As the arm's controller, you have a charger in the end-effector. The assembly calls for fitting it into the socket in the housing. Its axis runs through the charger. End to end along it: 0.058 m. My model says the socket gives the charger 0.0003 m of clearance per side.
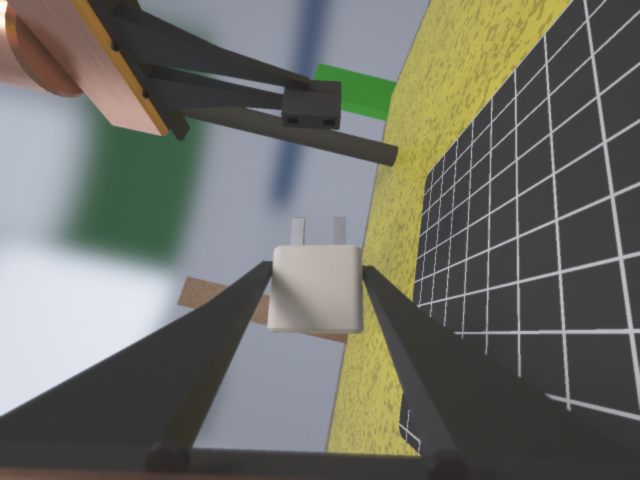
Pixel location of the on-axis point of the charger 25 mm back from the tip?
(318, 263)

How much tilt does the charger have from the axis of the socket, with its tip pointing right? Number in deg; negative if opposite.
-1.0

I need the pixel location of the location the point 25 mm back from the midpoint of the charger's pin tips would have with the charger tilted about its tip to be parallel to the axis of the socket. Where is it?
(317, 263)

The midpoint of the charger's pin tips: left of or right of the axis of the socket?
Right

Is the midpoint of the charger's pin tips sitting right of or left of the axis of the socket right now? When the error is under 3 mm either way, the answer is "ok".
Right

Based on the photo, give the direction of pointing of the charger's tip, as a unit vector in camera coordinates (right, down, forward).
[0.02, -0.93, 0.36]

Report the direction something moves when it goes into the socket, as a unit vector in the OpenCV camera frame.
[0.04, -0.92, 0.40]

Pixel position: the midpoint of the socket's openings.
(311, 122)

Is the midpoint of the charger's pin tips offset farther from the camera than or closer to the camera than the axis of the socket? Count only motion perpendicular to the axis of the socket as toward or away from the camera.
Farther

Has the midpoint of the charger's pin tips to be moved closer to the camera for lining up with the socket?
Yes

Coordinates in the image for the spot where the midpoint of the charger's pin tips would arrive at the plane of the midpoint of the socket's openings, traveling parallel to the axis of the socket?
(323, 127)

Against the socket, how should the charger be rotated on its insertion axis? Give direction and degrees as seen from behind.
Clockwise 7.2°

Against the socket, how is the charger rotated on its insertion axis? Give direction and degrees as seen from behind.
Anticlockwise 7.2°

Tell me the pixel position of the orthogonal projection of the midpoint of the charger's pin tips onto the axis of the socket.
(304, 214)

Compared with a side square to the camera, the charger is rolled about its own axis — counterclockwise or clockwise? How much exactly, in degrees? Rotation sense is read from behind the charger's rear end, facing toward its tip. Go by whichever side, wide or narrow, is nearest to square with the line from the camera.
7.0° counterclockwise

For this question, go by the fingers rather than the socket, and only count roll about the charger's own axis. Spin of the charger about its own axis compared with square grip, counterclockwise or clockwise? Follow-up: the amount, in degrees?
7.2° counterclockwise

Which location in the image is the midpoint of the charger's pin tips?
(319, 218)

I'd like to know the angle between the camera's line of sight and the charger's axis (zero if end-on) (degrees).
66.1

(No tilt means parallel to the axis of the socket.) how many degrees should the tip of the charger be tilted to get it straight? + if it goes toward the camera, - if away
-2.5°

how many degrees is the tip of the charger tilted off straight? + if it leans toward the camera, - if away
+2.5°
